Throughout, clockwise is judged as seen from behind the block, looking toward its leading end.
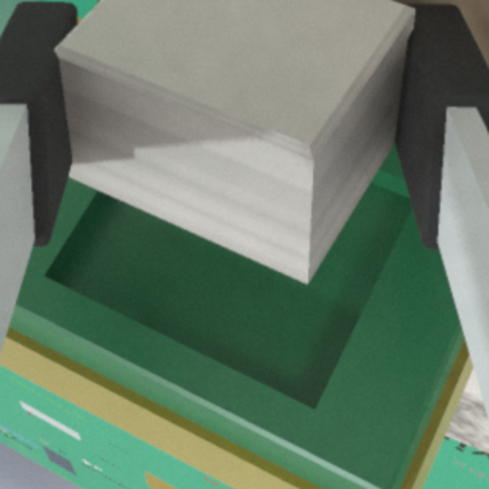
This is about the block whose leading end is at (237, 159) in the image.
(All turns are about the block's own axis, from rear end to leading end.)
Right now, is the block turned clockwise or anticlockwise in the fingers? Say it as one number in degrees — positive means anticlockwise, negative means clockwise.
-29

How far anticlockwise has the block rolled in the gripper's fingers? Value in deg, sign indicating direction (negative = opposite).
-29
